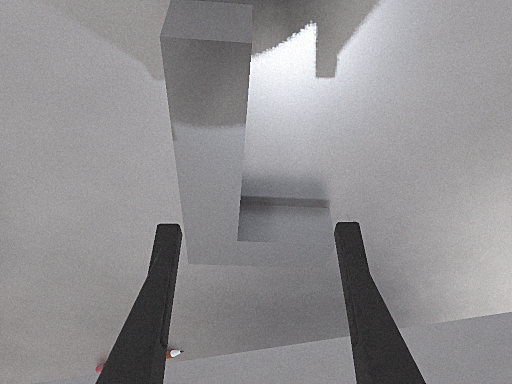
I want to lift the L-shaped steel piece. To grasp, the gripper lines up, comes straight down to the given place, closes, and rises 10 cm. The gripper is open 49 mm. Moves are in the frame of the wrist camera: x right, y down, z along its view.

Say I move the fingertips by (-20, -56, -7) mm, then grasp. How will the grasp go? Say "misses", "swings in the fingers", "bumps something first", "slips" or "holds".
swings in the fingers

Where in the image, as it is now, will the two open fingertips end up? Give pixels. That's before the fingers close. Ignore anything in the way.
(109, 46) and (272, 44)
